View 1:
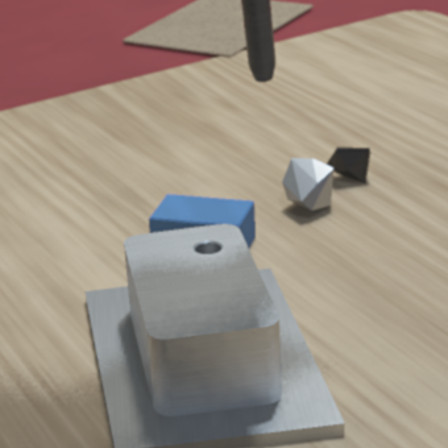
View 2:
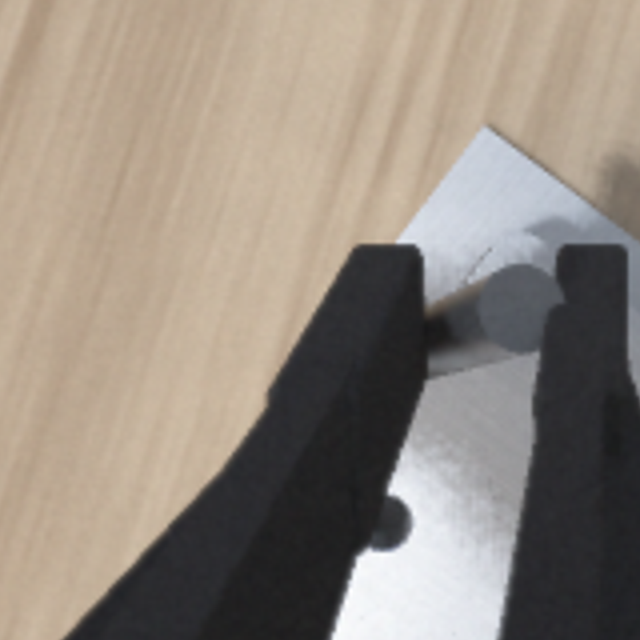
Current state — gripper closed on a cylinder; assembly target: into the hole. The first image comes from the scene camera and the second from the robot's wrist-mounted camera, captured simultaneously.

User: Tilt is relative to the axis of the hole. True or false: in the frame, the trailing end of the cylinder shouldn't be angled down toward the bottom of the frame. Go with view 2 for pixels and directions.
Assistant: False

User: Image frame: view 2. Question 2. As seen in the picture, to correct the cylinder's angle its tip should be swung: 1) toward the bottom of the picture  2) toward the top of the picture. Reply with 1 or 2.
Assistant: 2

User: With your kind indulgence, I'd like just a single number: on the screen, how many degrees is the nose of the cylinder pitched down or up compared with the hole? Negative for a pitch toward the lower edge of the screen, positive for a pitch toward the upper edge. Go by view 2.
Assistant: -4.7°

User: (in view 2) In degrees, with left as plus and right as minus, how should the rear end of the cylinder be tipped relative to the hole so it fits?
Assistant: +9.9°

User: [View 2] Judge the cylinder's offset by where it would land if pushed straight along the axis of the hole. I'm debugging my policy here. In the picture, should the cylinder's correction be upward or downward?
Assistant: Downward

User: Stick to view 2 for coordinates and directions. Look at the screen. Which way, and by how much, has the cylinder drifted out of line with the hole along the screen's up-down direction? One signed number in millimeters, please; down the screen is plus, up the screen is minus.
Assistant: -28.5 mm

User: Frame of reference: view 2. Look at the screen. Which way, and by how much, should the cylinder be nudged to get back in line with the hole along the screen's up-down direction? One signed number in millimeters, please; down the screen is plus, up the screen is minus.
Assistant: +28.5 mm

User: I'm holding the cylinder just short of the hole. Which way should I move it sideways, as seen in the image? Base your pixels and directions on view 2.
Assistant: Left.

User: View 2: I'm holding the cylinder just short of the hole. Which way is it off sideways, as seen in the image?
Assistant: Right.

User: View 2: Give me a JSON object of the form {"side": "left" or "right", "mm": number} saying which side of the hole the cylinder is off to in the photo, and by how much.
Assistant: {"side": "right", "mm": 1.8}
